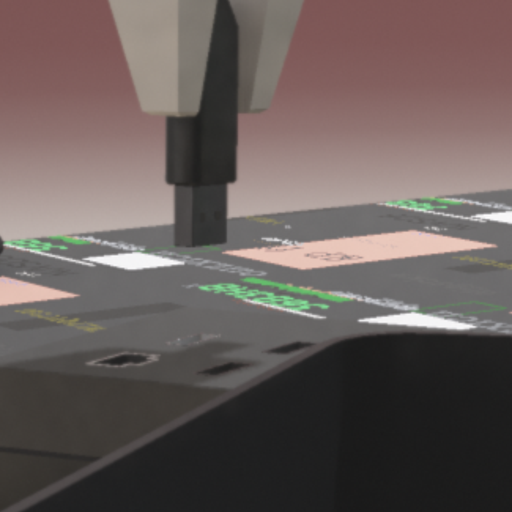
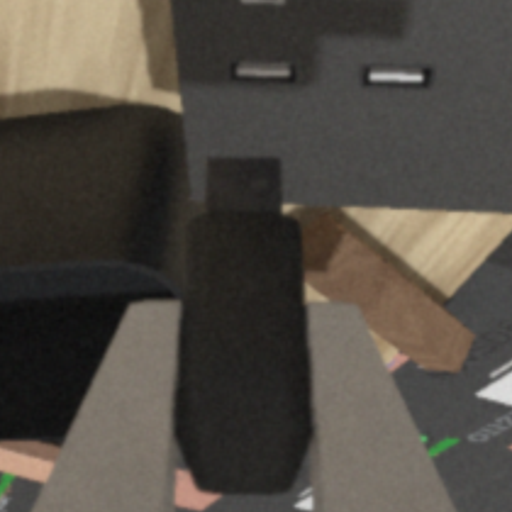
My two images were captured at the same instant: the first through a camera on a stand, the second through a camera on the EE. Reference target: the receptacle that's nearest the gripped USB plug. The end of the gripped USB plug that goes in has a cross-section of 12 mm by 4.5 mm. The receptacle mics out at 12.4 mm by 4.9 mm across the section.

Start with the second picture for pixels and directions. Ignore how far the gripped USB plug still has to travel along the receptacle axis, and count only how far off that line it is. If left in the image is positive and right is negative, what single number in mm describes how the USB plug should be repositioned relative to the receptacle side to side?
-2 mm
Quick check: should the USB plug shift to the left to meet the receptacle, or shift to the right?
It should shift to the right.
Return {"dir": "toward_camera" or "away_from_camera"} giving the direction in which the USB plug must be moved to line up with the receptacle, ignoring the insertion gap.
{"dir": "away_from_camera"}
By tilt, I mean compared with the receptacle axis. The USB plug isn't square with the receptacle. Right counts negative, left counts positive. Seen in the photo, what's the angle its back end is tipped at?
-4°
